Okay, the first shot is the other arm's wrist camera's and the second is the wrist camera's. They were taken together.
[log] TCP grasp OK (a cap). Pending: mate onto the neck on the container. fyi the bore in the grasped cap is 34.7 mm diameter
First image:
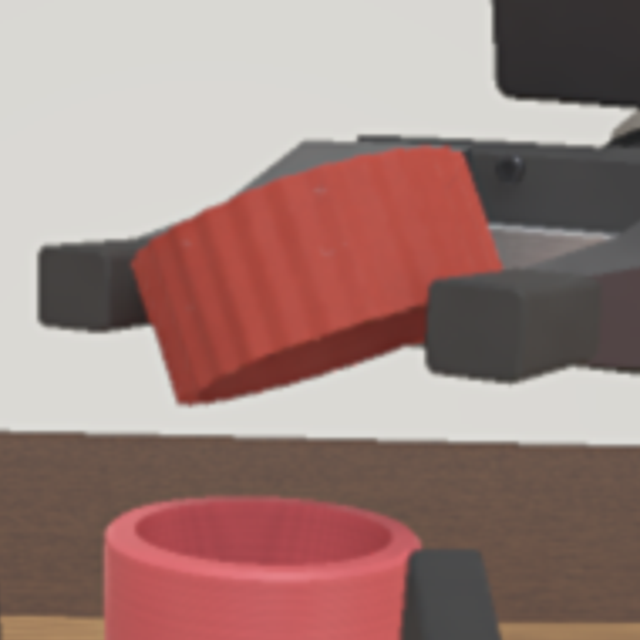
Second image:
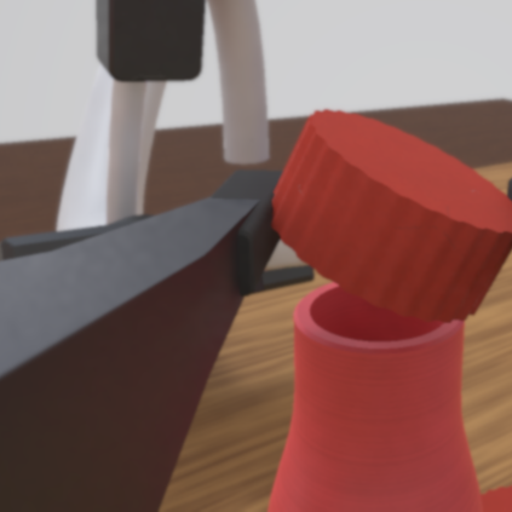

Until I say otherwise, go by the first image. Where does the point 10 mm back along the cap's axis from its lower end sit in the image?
(316, 266)

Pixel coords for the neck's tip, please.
(263, 530)

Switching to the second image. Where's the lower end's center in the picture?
(376, 249)

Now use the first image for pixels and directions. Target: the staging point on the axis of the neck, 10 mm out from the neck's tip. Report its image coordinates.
(267, 437)

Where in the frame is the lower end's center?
(344, 350)

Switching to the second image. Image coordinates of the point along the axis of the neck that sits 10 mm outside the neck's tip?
(380, 260)

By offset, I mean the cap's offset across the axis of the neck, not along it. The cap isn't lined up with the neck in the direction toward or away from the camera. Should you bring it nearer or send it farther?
Farther

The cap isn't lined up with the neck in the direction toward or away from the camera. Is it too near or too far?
Too near

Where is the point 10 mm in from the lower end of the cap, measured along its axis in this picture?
(403, 199)

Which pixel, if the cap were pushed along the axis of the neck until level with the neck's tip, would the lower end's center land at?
(375, 345)

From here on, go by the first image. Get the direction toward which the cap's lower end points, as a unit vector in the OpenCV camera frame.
[0.30, 0.95, -0.08]

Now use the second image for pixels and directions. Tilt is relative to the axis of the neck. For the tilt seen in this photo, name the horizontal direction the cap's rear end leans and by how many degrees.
Right, 25.0°

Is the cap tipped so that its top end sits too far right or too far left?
right

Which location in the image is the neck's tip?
(380, 308)

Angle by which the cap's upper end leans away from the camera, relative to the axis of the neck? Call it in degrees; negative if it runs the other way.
-2.9

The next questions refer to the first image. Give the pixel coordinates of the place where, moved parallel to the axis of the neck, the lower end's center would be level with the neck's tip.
(337, 506)

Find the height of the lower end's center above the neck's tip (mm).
18
